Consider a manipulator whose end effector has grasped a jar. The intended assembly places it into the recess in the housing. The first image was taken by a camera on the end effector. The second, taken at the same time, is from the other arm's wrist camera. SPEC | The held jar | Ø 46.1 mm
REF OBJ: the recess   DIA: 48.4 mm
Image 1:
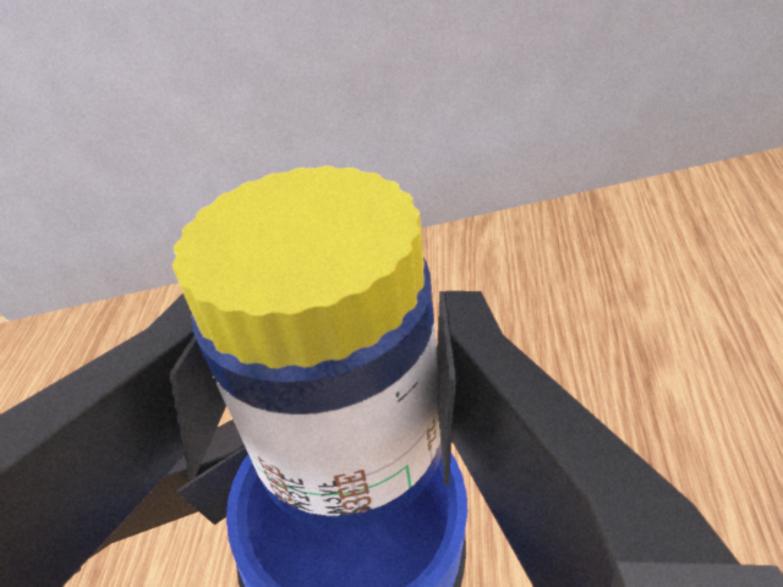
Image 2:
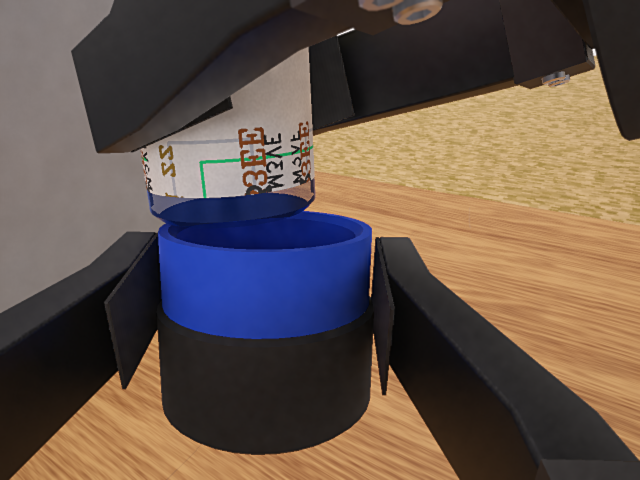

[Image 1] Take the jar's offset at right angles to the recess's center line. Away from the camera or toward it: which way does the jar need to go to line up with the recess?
toward
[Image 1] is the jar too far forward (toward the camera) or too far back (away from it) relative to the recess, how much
too far back, 11.9 mm
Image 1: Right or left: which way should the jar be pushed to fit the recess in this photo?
It should be pushed to the left.
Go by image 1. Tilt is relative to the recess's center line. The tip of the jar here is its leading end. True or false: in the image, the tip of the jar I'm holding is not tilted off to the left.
True
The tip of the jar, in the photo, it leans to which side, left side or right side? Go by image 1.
right
